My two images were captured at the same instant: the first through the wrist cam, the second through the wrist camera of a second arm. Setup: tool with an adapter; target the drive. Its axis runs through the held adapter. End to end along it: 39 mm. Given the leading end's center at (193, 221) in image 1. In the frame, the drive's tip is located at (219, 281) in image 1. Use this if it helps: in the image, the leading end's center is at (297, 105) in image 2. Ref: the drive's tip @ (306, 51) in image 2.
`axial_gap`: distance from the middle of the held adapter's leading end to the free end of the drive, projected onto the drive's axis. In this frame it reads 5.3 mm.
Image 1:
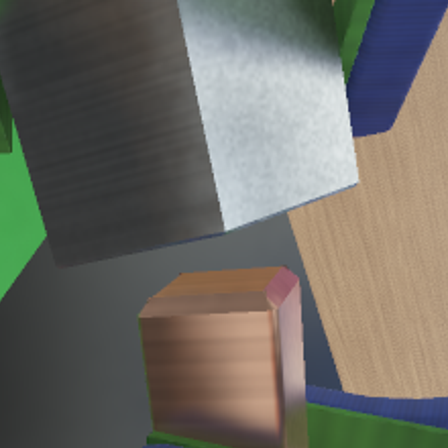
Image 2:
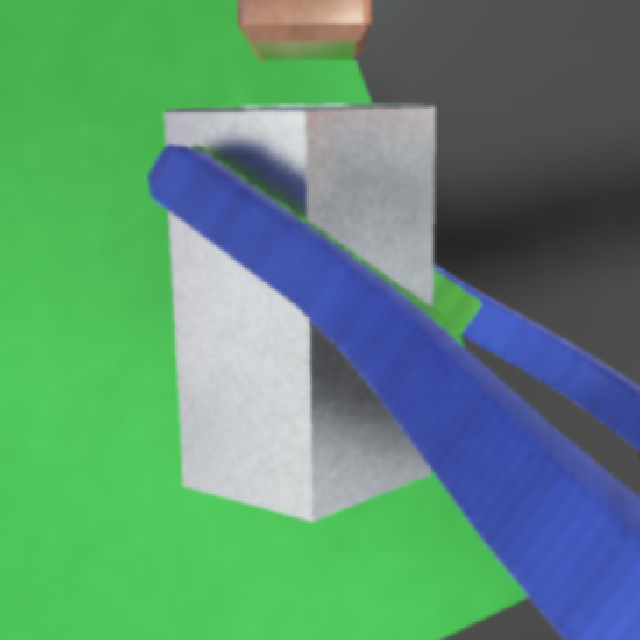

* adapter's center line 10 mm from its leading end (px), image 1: (167, 104)
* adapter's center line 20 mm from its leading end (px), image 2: (300, 289)
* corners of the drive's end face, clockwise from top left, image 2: (249, 41), (360, 40), (355, 59), (259, 60)
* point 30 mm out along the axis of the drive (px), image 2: (308, 341)
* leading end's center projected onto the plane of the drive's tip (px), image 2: (296, 55)
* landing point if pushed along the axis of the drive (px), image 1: (199, 280)
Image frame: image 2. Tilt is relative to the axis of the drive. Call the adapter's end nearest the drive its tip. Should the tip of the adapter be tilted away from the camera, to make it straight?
Yes
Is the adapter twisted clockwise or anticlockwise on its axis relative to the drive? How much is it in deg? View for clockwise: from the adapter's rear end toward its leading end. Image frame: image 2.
4.8 degrees clockwise
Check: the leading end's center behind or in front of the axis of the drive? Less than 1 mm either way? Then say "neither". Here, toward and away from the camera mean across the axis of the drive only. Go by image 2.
behind
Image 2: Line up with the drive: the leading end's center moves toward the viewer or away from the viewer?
toward
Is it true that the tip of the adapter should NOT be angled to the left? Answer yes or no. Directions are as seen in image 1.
no
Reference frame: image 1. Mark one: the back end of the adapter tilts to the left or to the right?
left
